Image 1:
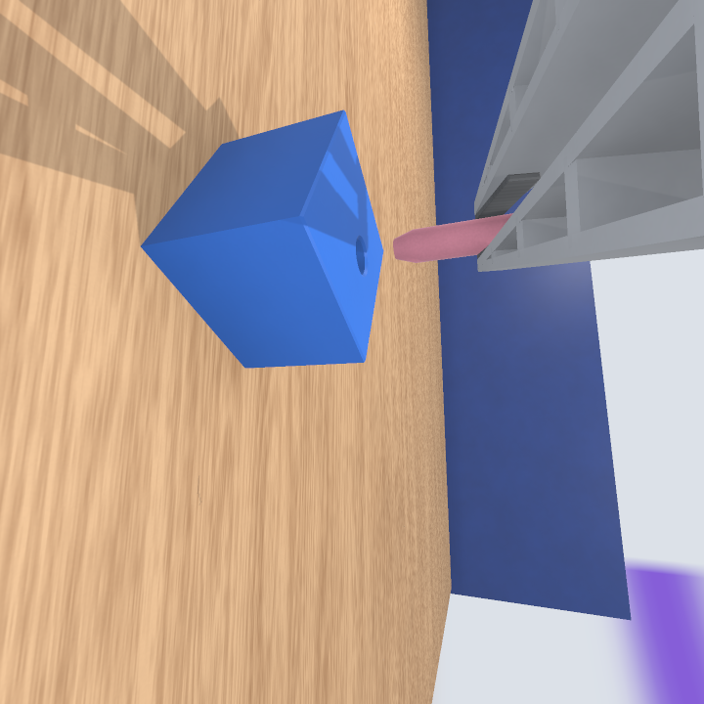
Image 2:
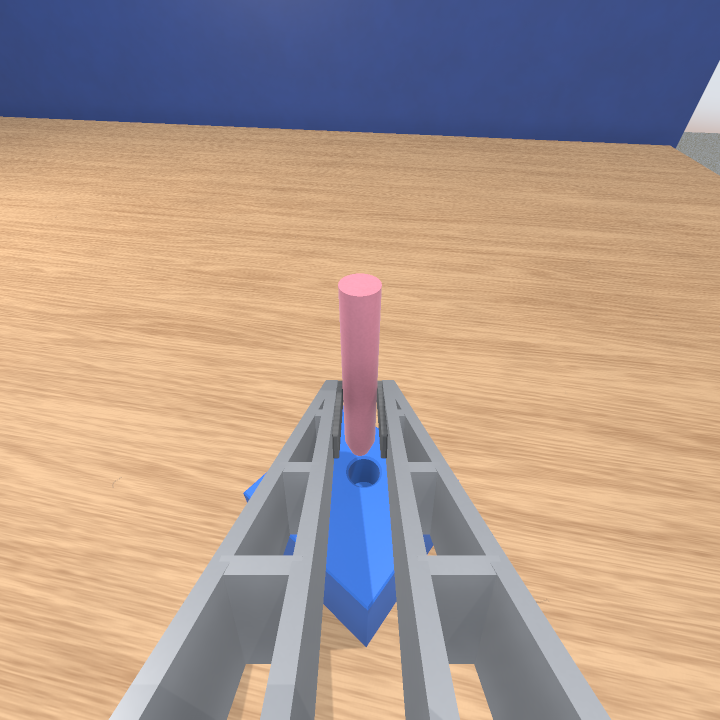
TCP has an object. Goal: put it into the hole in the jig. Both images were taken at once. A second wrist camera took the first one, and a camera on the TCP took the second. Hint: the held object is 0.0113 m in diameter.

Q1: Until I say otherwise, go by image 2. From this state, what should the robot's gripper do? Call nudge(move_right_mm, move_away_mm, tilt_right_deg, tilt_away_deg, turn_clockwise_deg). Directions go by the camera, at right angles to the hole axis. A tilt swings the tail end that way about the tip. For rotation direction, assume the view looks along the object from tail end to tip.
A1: nudge(1.7, -3.1, 0, 0, 0)
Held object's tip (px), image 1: (395, 249)
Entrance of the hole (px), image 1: (362, 256)
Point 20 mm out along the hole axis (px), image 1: (419, 248)
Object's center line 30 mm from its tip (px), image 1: (486, 235)
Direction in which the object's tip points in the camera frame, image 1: [-0.95, 0.06, 0.32]
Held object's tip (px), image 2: (359, 448)
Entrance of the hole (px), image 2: (364, 471)
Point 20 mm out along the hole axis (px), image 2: (364, 441)
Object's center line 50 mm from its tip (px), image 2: (359, 349)
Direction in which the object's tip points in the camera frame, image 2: [0.00, 0.74, 0.67]
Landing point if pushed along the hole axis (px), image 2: (359, 464)
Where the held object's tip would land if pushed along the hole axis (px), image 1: (364, 253)
